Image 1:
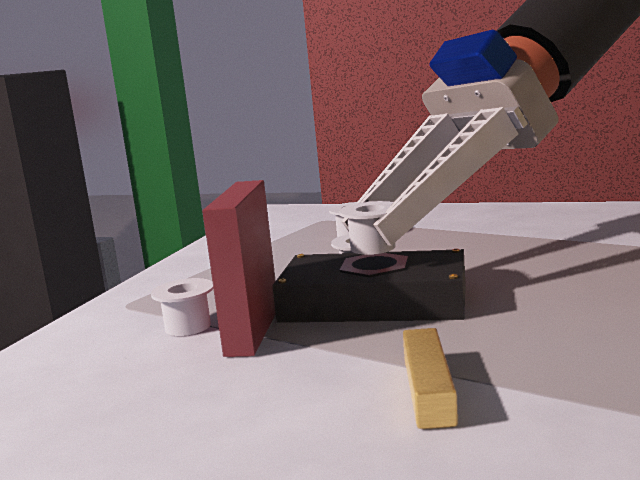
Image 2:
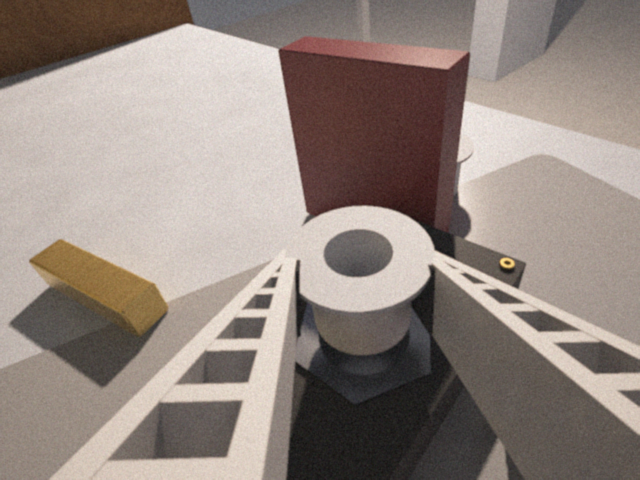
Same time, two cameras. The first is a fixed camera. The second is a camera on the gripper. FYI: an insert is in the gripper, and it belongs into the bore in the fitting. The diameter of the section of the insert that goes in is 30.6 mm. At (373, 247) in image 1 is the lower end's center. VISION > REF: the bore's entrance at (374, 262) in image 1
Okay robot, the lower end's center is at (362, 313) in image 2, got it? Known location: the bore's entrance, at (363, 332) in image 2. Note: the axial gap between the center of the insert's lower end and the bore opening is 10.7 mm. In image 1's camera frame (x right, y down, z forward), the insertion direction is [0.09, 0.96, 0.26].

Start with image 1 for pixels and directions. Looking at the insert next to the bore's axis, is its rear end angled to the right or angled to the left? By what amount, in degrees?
0°
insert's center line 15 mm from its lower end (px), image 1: (371, 226)
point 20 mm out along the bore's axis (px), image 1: (372, 234)
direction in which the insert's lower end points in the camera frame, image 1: [0.09, 0.96, 0.26]
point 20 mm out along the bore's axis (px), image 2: (360, 294)
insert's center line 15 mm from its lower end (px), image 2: (360, 282)
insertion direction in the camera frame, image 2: [0.12, 0.75, 0.66]
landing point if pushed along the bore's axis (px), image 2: (363, 332)
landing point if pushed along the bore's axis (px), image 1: (374, 262)
